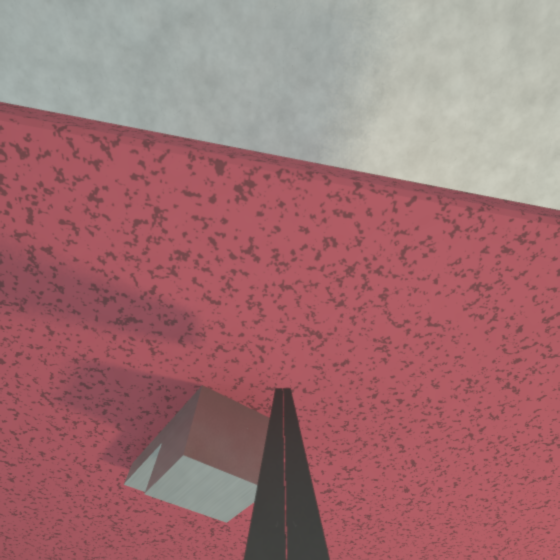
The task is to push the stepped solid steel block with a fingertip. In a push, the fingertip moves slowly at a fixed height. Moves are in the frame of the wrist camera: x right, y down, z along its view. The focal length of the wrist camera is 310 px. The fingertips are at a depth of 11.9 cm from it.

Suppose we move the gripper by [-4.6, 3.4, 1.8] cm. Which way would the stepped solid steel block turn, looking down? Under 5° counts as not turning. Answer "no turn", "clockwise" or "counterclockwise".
counterclockwise

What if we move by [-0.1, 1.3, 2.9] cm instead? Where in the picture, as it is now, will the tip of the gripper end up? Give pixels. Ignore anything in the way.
[281, 405]

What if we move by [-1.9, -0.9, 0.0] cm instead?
[232, 377]

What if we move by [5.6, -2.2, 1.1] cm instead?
[416, 336]

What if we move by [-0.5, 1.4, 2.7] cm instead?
[272, 407]

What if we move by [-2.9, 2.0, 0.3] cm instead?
[209, 448]

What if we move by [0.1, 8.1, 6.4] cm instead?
[283, 495]
